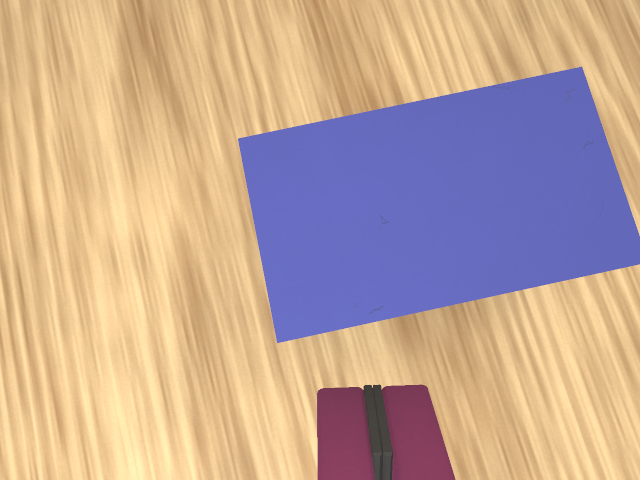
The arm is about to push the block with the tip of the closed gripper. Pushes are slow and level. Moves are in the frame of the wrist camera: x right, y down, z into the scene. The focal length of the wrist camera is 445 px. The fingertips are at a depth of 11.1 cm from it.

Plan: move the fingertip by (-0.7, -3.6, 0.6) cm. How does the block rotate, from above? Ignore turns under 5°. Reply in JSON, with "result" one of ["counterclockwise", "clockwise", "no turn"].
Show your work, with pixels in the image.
The push goes from (371, 403) to (342, 259).
In the image, it goes mostly up.
The center of mass is at (412, 223). Projected to the push's height, it's at (425, 209).
The push's line passes left of the center of mass.
Pushing up, left of the center of mass, turns it clockwise.
Answer: {"result": "clockwise"}
